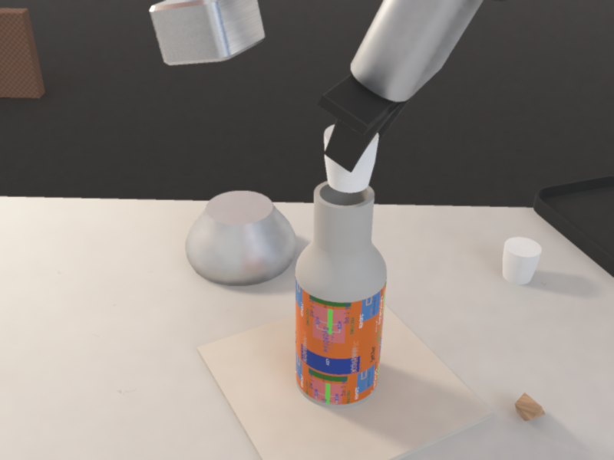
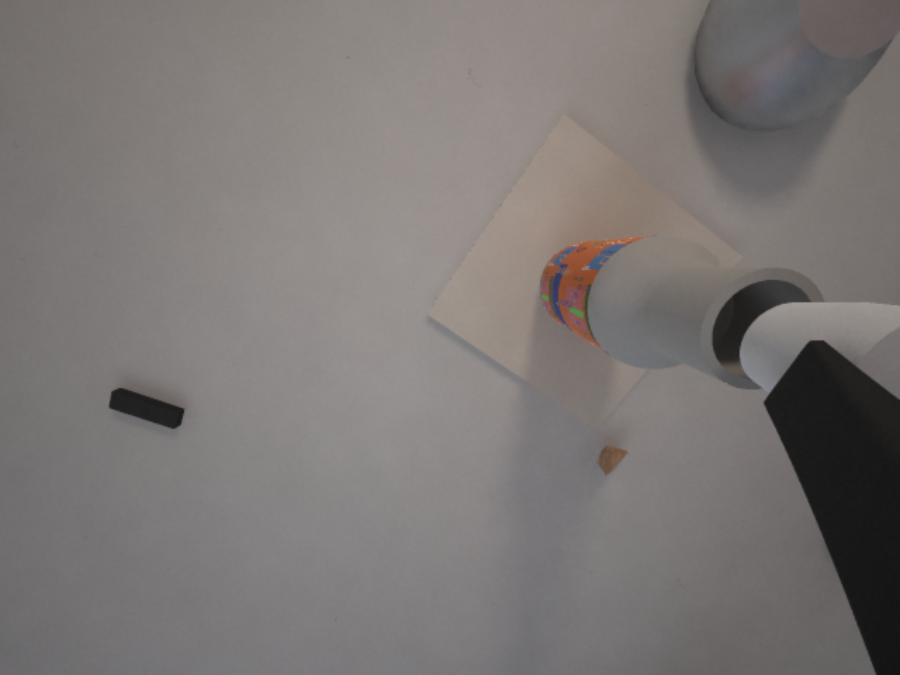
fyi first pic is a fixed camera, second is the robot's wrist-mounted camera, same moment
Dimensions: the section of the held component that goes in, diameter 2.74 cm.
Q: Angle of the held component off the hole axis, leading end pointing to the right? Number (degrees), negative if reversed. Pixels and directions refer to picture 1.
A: -1

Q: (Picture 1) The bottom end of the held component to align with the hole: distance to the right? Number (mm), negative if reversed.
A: -2.0

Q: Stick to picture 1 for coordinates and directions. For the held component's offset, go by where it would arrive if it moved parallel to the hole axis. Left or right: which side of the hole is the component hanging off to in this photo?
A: right

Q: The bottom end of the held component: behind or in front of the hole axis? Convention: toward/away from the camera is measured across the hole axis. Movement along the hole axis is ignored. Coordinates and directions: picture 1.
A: in front

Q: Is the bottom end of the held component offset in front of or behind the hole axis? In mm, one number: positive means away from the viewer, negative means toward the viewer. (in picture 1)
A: -1.3
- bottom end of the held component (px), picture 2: (785,346)
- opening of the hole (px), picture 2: (763,330)
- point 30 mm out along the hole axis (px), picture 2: (889,362)
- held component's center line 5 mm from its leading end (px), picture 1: (348,174)
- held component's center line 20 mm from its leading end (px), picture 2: (869,373)
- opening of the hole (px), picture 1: (344,193)

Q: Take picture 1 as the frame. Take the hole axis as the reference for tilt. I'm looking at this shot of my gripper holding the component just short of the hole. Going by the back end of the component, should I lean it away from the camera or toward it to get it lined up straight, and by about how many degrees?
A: Away from the camera, 2°
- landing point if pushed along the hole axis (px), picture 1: (347,194)
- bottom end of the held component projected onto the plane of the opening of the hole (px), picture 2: (760,339)
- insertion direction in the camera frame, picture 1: [-0.01, 0.84, 0.54]
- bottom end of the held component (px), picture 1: (348,182)
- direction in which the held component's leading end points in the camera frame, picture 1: [-0.03, 0.83, 0.56]
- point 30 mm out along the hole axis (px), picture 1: (346,145)
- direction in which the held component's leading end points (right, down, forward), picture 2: [0.02, -0.25, 0.97]
